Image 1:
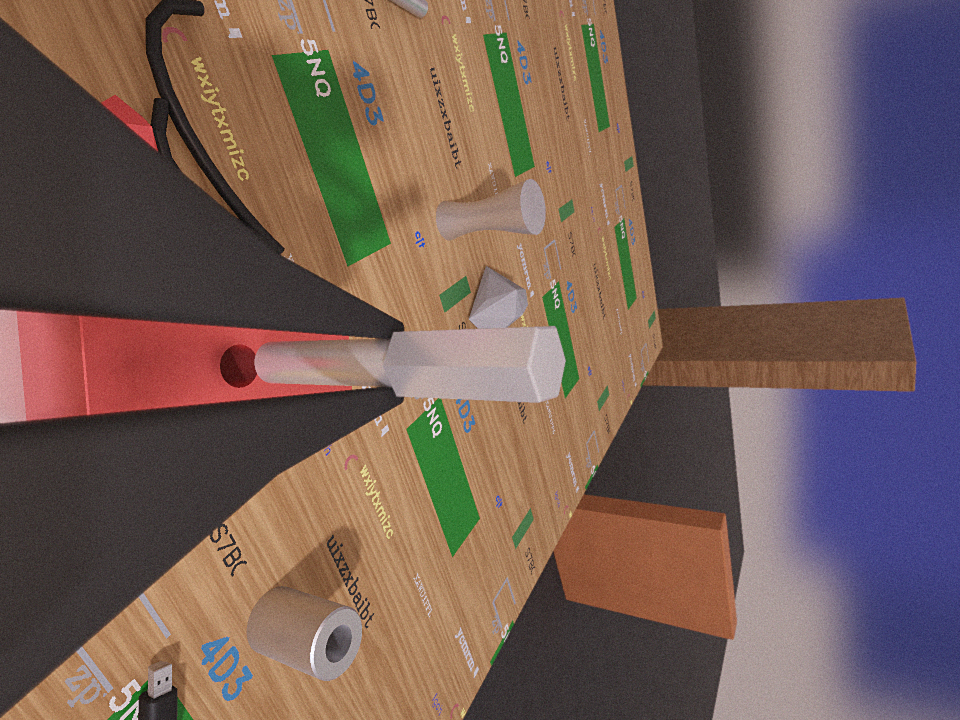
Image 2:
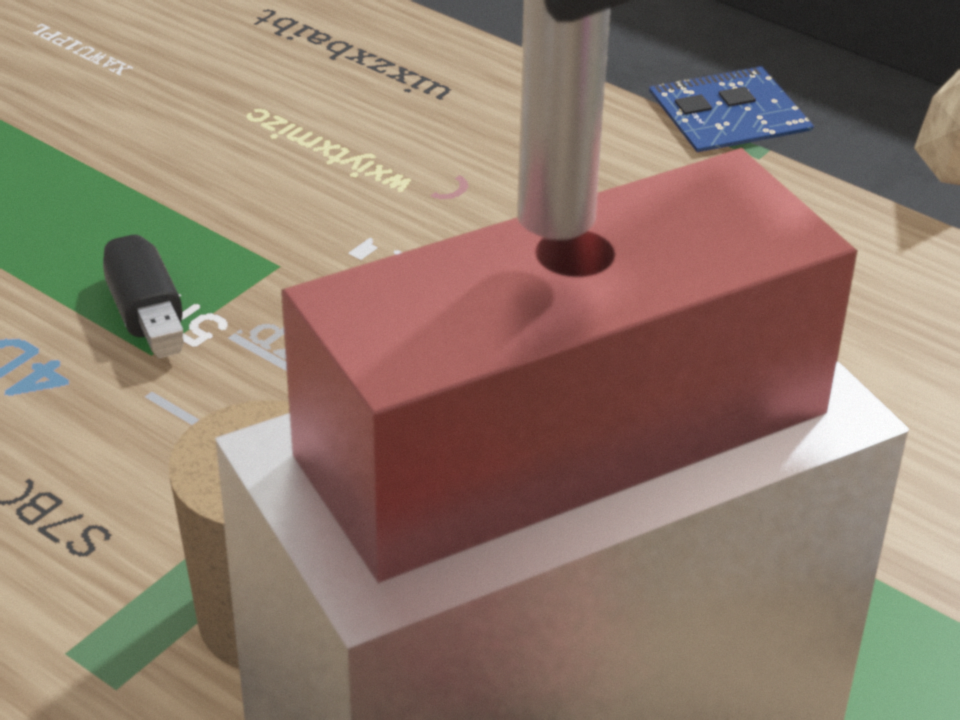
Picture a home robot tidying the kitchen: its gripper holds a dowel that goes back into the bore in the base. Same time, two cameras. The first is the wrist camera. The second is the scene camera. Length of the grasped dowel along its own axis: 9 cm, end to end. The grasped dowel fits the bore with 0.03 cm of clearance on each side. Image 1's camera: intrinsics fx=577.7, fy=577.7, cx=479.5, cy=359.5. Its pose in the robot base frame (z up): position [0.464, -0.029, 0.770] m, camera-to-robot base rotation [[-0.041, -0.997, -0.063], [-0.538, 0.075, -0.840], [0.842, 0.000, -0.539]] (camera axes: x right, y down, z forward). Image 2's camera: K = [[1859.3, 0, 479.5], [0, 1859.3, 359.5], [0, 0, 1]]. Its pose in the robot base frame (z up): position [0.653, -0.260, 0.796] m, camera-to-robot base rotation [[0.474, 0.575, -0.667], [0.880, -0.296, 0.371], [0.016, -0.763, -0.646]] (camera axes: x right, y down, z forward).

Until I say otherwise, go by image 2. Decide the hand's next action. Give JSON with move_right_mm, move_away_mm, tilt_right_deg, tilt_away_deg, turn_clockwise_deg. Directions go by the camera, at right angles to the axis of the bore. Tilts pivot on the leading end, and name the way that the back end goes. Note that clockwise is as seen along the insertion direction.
{"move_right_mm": 3.3, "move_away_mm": 3.0, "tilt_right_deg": 0, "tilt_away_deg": 0, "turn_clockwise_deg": 0}

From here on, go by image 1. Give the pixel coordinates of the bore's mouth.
(239, 366)

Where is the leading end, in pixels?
(270, 362)

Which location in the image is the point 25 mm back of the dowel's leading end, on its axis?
(330, 362)

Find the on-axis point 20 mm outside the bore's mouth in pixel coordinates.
(284, 366)

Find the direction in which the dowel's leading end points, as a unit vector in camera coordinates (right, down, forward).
[-0.84, 0.00, 0.54]

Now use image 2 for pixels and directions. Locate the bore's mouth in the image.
(575, 252)

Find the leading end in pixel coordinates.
(556, 220)

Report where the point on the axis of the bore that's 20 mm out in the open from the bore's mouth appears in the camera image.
(581, 146)

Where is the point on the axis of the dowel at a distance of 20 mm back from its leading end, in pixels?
(561, 110)

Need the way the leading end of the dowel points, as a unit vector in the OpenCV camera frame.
[-0.02, 0.76, 0.65]

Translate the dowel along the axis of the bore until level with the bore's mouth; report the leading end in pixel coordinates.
(553, 263)

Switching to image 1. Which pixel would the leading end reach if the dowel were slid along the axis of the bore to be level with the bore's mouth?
(252, 362)
